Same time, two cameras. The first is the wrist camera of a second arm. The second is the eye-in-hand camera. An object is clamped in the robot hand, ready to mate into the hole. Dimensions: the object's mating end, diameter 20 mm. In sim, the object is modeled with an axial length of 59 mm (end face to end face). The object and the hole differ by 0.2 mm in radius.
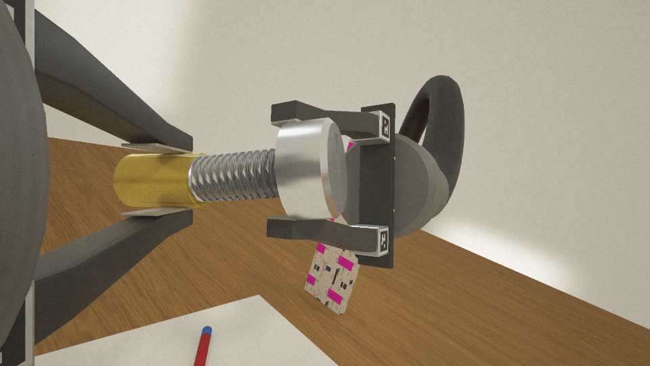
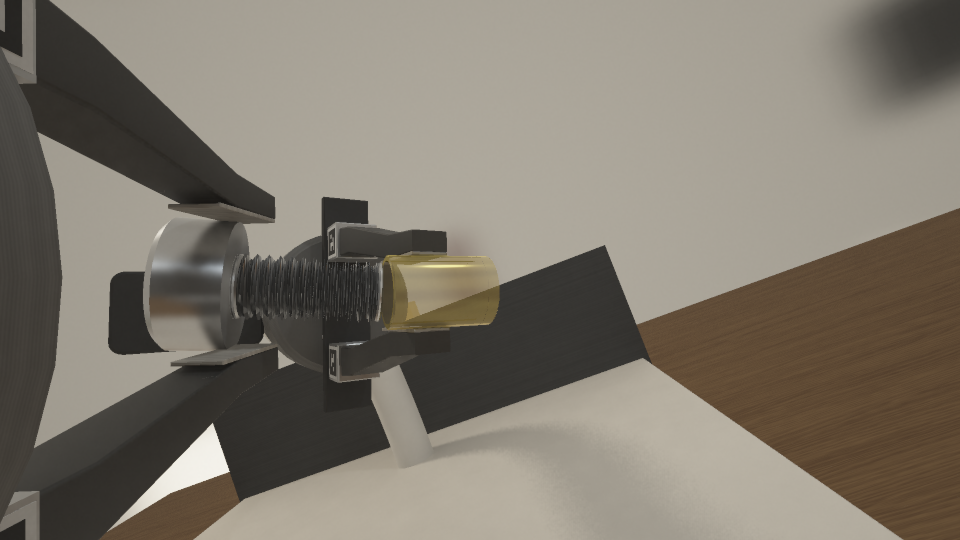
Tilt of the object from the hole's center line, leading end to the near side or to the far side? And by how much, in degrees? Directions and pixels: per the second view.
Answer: 5° to the near side

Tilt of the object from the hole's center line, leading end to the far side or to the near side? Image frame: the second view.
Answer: Near side

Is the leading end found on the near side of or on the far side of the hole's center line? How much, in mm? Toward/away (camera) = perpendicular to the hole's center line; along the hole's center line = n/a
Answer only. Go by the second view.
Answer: 3.6 mm to the far side

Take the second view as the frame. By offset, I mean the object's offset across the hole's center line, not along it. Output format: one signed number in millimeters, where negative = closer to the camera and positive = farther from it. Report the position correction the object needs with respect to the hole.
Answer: -3.6

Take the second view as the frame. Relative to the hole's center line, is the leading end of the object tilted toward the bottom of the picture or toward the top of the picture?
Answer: Down

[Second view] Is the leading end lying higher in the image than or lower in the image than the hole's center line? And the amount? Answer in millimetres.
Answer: 0.1 mm higher
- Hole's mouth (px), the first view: [204, 180]
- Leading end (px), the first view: [202, 179]
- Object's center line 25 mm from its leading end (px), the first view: [255, 175]
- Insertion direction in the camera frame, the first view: [-0.99, 0.00, 0.16]
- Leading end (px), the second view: [380, 292]
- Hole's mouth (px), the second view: [386, 292]
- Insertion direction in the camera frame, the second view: [0.92, 0.00, 0.39]
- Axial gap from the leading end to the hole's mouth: 1.2 mm
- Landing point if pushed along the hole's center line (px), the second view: [384, 292]
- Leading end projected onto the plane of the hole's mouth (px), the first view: [199, 179]

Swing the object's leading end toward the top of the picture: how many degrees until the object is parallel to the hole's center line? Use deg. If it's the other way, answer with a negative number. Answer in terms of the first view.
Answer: 4

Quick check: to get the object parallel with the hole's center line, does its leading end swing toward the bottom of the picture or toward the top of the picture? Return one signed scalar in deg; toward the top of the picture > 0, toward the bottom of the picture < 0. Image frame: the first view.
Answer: 4

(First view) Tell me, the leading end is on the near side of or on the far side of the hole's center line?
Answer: Near side

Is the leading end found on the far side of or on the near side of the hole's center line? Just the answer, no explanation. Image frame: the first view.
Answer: Near side
